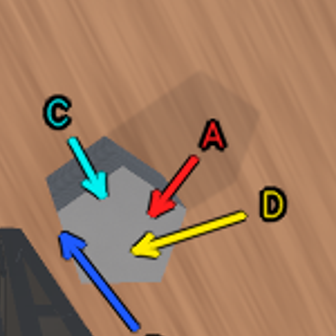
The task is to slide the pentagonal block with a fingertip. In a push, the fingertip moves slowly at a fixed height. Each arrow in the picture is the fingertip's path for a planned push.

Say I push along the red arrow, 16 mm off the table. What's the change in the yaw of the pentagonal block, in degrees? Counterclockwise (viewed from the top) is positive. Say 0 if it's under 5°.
-27
